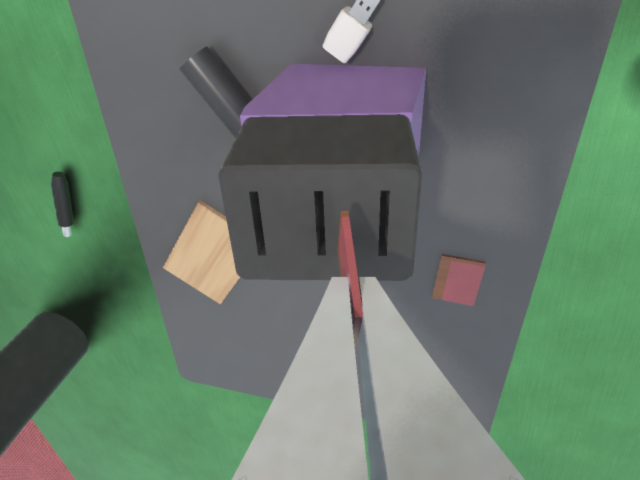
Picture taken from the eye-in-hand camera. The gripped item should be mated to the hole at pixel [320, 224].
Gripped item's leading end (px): (342, 231)
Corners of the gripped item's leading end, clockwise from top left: (340, 210), (348, 210), (343, 249), (337, 250)
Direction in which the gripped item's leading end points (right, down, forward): [-0.09, -0.87, 0.48]
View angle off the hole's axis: 34 deg
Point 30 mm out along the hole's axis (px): (313, 286)
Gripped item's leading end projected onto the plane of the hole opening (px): (342, 218)
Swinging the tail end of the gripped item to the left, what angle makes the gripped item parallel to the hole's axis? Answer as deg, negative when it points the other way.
10
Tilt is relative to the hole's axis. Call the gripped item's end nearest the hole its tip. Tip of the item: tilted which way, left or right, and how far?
10° to the left
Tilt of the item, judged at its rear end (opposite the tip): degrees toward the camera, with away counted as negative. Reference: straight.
-26°
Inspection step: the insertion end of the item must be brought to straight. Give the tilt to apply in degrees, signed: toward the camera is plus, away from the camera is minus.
-26°
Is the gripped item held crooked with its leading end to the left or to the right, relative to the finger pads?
Left
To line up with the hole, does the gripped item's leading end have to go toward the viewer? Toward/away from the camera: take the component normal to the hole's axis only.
No
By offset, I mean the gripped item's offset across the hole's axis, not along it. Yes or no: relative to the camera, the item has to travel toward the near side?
No
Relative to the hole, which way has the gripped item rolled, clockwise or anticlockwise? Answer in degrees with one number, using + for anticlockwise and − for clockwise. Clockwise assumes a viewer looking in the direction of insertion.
-2
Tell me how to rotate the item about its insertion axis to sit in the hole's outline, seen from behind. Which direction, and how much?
Counterclockwise, 2 degrees
